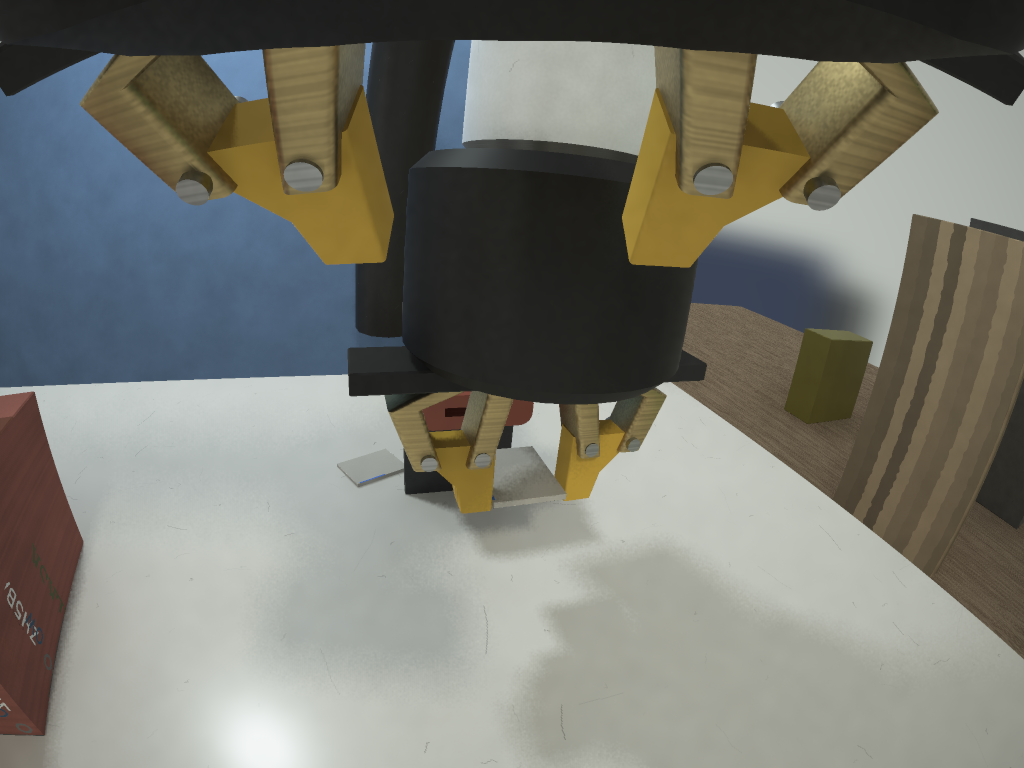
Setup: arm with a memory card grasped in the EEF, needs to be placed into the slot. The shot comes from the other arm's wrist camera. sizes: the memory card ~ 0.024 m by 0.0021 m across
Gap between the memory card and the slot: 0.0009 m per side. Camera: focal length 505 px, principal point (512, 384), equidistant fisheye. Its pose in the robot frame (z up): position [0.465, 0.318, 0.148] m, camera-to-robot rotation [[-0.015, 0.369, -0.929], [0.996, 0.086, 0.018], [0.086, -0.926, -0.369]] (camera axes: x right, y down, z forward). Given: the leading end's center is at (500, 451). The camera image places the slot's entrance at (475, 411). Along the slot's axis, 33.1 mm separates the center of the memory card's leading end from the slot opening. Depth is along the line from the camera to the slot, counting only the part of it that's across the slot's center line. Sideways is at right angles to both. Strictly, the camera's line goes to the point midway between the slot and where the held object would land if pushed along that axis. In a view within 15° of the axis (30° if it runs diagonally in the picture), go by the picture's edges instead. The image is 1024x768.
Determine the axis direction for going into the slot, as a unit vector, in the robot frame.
[-0.95, -0.33, 0.00]
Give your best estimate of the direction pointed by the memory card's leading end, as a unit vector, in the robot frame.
[-0.95, -0.33, 0.00]
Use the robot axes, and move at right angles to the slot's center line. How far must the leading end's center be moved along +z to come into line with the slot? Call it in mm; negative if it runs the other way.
+0.4
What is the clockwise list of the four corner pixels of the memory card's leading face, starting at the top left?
(468, 451), (532, 445), (531, 450), (468, 456)
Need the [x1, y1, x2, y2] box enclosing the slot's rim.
[444, 405, 505, 417]
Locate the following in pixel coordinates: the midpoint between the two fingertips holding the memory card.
(523, 497)
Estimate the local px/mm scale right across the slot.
2.4
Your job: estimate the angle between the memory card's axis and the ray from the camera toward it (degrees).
35
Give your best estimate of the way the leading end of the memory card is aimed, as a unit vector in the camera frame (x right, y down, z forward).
[-0.31, -0.38, 0.87]
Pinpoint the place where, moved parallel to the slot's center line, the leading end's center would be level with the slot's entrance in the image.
(477, 411)
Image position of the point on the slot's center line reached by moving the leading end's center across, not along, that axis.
(498, 450)
